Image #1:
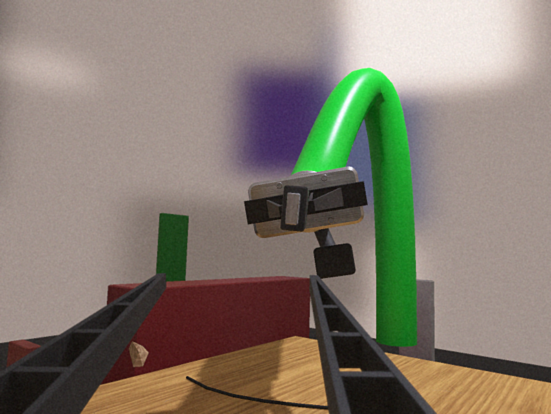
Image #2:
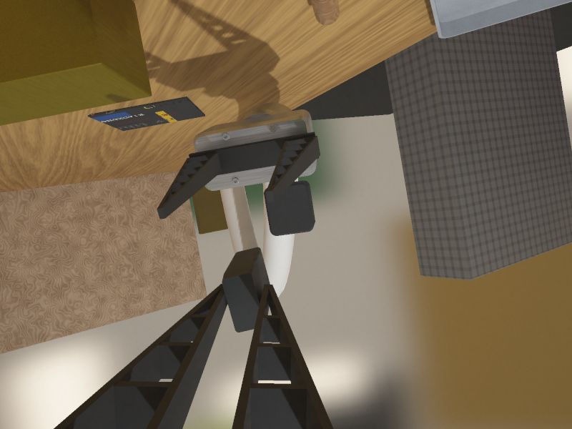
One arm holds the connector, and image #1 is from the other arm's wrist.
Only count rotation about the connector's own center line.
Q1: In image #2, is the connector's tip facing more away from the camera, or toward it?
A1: Away
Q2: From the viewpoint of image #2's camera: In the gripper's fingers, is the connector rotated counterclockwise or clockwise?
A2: Counterclockwise
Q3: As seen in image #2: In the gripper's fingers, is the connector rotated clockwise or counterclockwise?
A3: Counterclockwise
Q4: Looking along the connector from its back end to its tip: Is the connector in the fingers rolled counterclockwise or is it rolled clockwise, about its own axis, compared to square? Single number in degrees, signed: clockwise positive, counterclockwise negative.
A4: -14
